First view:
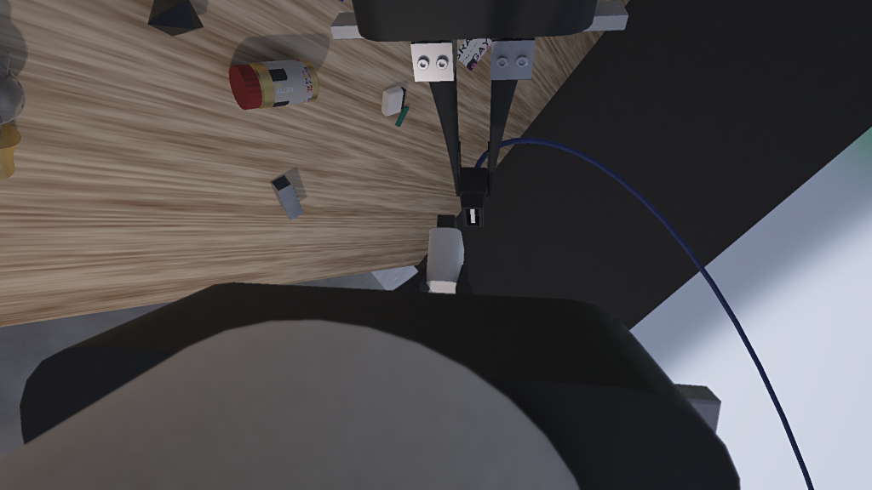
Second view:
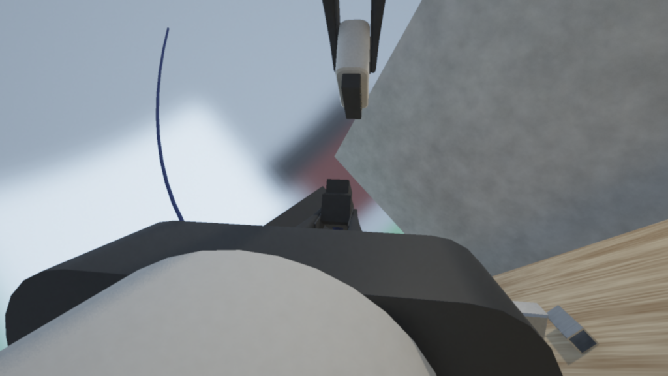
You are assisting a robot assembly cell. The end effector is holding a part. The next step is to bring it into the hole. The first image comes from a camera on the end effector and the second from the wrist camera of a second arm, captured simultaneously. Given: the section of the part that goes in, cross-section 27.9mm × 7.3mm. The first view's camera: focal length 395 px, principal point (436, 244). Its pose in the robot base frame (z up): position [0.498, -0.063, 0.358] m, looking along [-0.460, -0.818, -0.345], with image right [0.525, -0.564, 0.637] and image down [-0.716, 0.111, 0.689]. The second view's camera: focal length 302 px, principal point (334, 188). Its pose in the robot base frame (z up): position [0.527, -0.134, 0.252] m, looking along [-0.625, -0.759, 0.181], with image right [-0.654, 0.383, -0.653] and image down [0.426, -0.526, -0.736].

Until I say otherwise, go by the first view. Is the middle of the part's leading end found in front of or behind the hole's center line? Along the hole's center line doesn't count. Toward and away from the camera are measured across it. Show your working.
The first view: leading end at (449, 226), hole at (472, 217)
The second view: leading end at (352, 105), hole at (340, 186)
Let g be the gap along the axis, d the offset away from the first view's camera, and s the offset to the right in the first view
s ≈ -11.6 mm
In the first view it looks 4.1 mm out along the axis: 0.94 g + 0.35 d + 0.01 s = 4.1
In the second view it looks 34.8 mm out along the axis: 0.98 g - 0.22 d - 0.04 s = 34.8
Solving: g = 23.5 mm, d = -51.2 mm
So: in front
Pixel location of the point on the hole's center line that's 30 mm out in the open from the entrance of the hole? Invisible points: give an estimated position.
(470, 267)
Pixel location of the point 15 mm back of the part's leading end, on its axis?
(446, 258)
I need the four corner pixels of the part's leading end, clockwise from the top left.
(437, 214), (455, 214), (459, 236), (443, 235)
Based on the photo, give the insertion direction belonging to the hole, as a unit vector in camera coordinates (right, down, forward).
[0.07, -0.96, 0.28]
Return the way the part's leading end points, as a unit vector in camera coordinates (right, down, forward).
[0.07, -0.95, 0.29]
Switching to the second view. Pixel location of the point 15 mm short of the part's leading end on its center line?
(354, 73)
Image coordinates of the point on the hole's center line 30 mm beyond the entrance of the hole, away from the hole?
(343, 137)
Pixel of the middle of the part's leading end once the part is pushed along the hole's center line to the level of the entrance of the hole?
(349, 158)
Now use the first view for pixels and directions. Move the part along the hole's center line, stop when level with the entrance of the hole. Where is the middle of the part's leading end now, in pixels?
(452, 177)
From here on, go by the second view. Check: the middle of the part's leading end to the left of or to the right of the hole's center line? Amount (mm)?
3.2 mm right
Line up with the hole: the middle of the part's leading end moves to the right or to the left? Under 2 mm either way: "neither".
left
